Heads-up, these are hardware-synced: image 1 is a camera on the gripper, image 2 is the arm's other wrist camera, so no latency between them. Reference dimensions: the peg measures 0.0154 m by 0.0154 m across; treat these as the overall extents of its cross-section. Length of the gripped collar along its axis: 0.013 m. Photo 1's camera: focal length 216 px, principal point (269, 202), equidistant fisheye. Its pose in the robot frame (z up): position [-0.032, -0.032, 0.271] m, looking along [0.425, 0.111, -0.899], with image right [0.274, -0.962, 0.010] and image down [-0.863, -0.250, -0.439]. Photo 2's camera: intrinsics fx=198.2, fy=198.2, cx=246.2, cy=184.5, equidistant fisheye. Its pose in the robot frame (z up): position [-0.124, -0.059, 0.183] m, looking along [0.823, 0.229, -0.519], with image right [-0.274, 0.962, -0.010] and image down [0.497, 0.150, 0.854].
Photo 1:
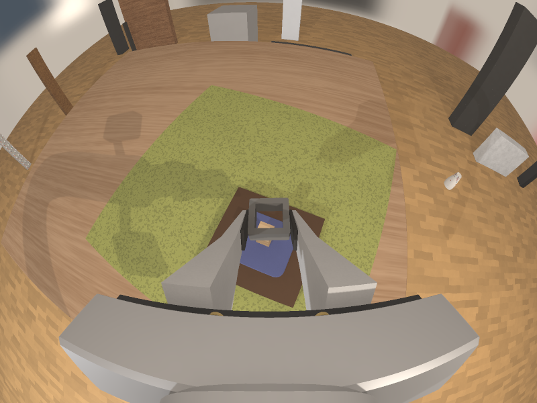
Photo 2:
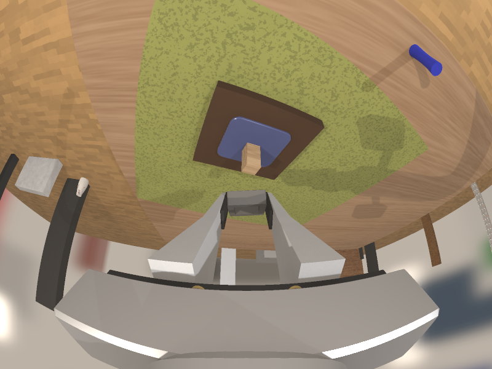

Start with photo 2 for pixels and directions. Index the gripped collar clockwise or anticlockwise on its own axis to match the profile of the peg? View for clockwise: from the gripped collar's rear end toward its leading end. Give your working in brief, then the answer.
Across its leading end, its midline runs from (228, 198) to (264, 196)
Matched to the peg, that would run from (229, 195) to (262, 199)
So it's rolled about 22° anticlockwise
Answer: Clockwise

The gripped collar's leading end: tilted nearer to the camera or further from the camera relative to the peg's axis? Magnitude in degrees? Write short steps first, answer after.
If it were straight, the gripped collar would be seen about 62° from end-on
It's seen about 69° from end-on
Its rear end leans 69 - 62 = 7° further from the camera, so its leading end points nearer to the camera
Answer: Nearer, 7 deg

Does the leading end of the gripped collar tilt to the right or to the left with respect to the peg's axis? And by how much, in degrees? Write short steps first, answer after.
Leading end at (246, 197)
10 mm back along its center line: (246, 207)
If it were straight, that would be at (246, 207)
The difference has a component of 0.6 px to the right
At about 1.12 px/mm, that's 0.6 / 1.12 = 0.5 mm
Its rear end leans asin(0.5 / 10) = 3° that way, so its leading end points to the left
Answer: Left, 3 deg

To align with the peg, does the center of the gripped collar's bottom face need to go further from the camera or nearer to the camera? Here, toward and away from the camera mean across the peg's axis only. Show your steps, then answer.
Photo 2: leading end at (246, 197), peg at (251, 169)
Photo 1: leading end at (269, 222), peg at (264, 230)
Let g be the gap along the axis, d the offset away from photo 2's camera, and s the offset to the right in photo 2
s ≈ -4.4 mm
In photo 2 it looks 25.3 mm out along the axis: 0.81 g + 0.58 d + 0.01 s = 25.3
In photo 1 it looks 6.4 mm out along the axis: 0.32 g + 0.95 d + 0.03 s = 6.4
Solving: g = 34.7 mm, d = -4.8 mm
Answer: Further
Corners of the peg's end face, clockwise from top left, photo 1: (260, 220), (274, 226), (268, 239), (254, 234)
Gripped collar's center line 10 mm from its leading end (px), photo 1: (269, 216)
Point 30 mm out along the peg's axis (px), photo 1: (264, 219)
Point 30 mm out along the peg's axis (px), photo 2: (251, 195)
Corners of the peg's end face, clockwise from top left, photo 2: (246, 163), (260, 167), (254, 175), (241, 171)
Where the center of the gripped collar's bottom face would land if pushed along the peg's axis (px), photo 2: (246, 166)
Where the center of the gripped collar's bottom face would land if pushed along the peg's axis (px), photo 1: (269, 234)

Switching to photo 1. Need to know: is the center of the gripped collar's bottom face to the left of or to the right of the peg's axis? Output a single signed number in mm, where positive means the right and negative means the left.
4.4
